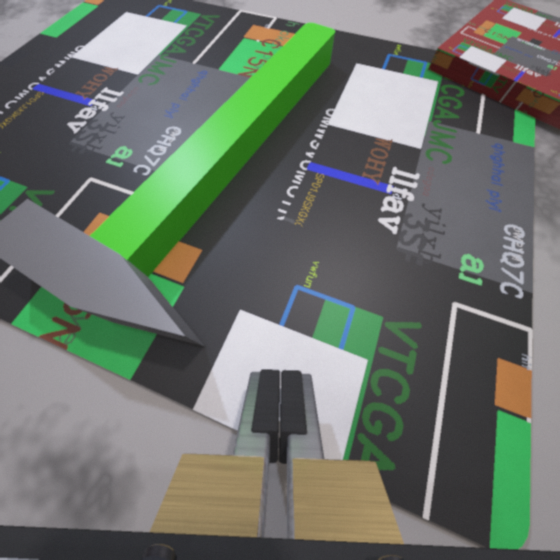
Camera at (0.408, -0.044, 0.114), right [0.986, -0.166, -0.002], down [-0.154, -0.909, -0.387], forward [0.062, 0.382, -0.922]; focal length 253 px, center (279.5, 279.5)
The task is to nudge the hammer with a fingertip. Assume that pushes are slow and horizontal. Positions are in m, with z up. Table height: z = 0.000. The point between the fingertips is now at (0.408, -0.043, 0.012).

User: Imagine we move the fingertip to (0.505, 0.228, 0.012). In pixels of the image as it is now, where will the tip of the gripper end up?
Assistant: (342, 2)

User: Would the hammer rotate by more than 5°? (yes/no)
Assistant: no
